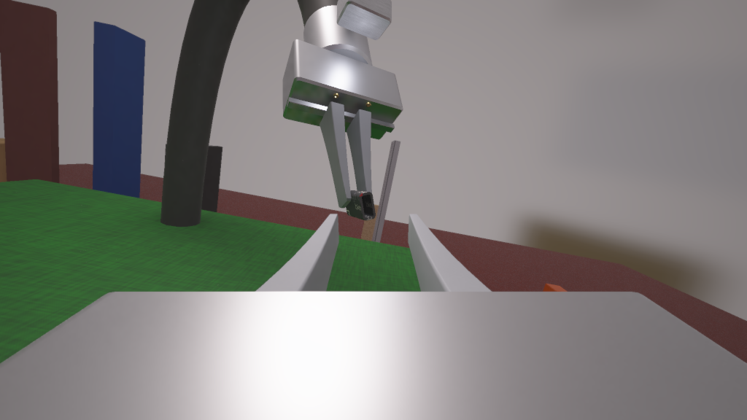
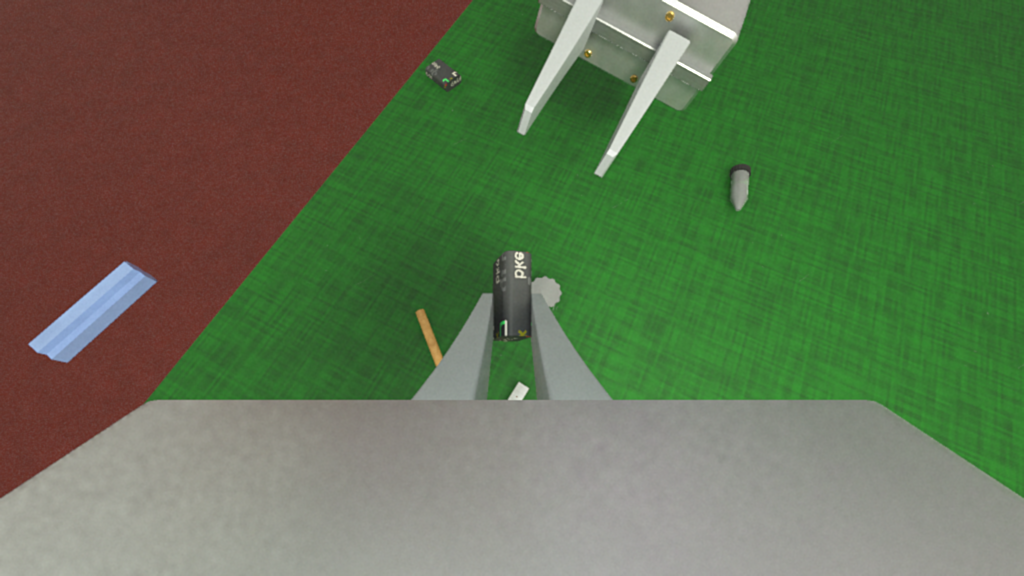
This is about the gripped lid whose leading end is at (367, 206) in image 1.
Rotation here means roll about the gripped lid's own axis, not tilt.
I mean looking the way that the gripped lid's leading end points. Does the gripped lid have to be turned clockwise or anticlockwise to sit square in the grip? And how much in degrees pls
Anticlockwise, 17°
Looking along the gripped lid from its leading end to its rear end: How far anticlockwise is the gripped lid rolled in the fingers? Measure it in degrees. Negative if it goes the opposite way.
17
